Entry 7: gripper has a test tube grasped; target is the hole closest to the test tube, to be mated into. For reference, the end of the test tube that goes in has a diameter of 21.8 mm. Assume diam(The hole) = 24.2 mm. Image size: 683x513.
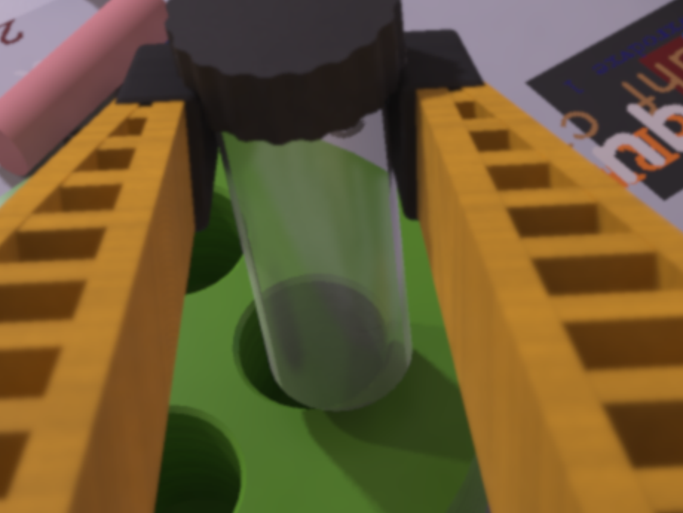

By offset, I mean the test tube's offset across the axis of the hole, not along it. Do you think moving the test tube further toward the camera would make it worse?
Yes
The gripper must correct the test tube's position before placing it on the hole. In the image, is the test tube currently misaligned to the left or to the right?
To the right
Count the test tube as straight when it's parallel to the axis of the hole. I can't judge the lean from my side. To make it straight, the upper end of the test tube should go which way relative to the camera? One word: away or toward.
toward
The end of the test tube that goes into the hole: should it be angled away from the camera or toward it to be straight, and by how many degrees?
Away from the camera, 4°
